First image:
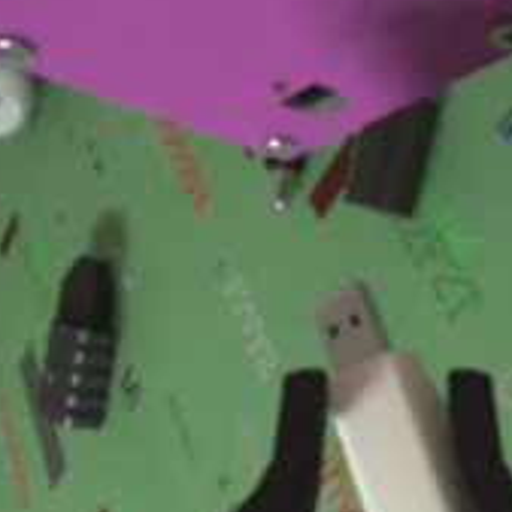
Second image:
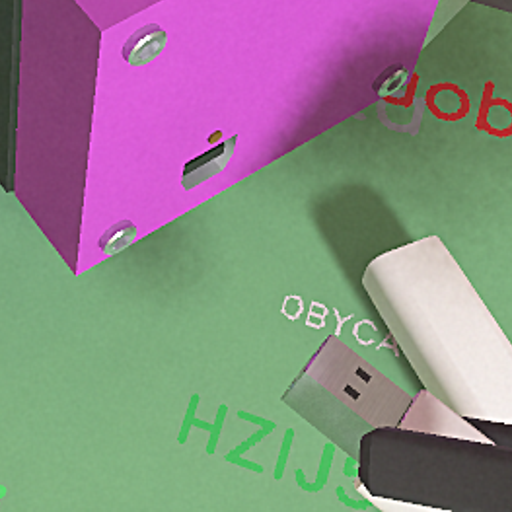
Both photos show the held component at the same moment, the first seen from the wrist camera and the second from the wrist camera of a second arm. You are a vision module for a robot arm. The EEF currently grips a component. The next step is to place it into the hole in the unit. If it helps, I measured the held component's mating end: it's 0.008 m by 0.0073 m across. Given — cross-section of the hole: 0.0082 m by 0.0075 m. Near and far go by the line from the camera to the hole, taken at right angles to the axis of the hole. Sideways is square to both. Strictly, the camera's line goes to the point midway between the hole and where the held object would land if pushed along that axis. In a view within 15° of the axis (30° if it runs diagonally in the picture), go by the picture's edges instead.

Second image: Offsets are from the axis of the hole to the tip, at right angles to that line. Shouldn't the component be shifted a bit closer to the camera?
Yes
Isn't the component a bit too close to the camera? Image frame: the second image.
No
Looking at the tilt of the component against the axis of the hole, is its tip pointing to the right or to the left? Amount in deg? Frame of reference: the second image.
left, 12°
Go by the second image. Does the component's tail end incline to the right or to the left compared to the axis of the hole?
right
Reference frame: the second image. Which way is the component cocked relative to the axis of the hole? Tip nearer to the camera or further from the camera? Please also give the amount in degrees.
nearer, 17°
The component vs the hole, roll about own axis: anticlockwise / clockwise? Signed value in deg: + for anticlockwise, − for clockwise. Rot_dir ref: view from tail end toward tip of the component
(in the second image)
-21
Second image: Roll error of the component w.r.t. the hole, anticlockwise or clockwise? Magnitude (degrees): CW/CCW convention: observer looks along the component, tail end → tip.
clockwise, 21°
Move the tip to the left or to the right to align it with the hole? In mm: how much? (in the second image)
right, 7 mm
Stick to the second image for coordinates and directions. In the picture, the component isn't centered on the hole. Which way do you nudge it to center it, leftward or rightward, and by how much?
Rightward, 7 mm
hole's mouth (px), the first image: [317, 102]
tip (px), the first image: [343, 294]
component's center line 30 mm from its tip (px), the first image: [413, 486]
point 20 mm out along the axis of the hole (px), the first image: [316, 243]
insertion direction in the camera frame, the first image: [0.00, -1.00, 0.08]
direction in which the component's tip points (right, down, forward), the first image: [-0.34, -0.92, 0.18]
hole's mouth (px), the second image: [207, 164]
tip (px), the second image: [303, 368]
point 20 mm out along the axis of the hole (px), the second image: [312, 287]
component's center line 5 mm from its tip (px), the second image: [337, 396]
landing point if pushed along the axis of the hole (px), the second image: [176, 214]
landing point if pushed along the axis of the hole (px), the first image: [344, 129]
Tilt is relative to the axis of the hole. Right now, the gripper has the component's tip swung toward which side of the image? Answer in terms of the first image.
Left
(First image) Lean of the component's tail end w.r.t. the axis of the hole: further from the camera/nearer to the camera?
nearer
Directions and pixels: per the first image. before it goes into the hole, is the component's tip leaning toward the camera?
no
